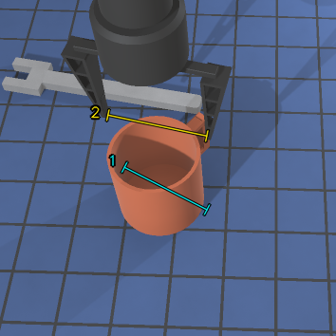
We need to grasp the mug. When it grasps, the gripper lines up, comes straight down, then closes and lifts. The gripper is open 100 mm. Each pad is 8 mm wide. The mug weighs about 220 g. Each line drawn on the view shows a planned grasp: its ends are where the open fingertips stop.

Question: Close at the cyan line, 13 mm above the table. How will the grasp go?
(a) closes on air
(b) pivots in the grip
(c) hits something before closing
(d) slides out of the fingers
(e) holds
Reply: e
